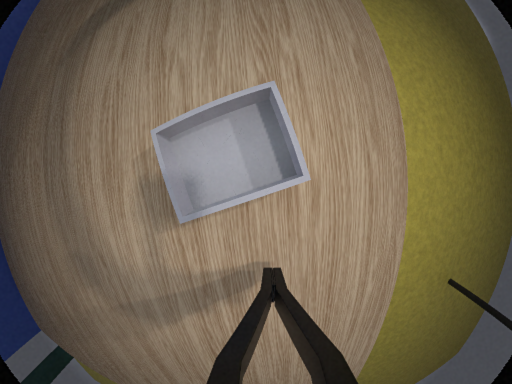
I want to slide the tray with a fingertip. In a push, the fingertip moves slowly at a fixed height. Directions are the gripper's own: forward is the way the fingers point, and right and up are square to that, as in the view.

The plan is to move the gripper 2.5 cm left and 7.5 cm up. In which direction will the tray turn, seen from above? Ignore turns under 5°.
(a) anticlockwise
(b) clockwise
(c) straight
c

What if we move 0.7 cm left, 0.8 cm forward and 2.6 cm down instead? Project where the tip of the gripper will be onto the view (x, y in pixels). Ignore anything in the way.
(261, 294)

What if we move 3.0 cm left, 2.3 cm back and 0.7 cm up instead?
(228, 283)

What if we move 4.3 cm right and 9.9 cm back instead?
(379, 377)

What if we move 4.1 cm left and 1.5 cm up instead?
(219, 257)
